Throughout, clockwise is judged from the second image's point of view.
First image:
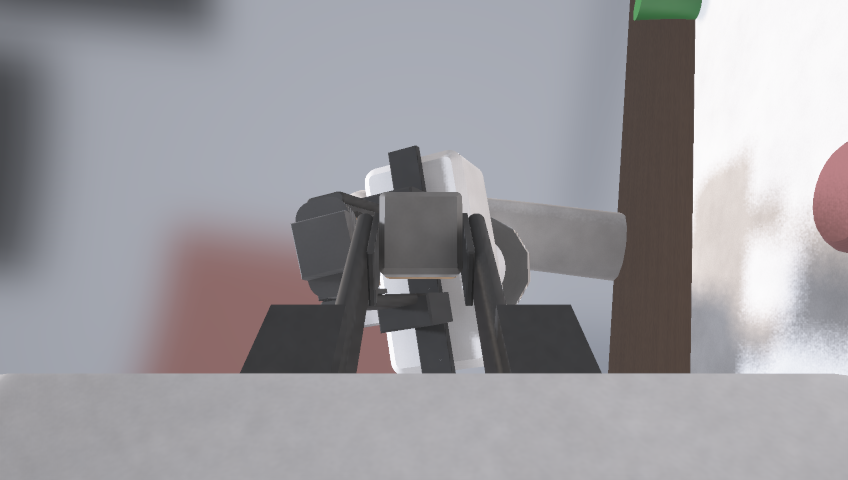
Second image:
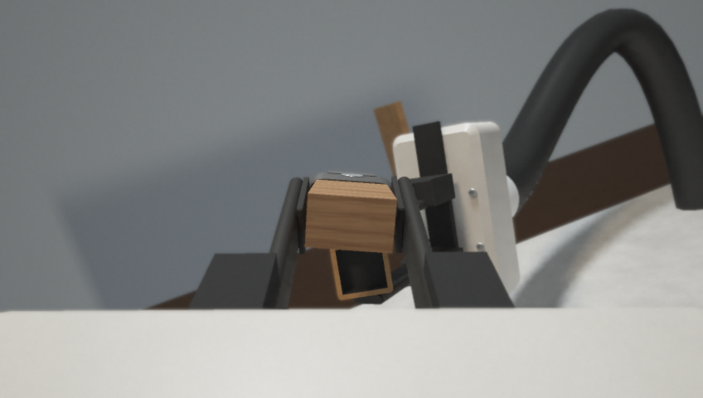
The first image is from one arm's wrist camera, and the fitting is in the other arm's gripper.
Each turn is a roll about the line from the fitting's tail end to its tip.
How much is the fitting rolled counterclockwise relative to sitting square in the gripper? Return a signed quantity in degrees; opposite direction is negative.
-4.4
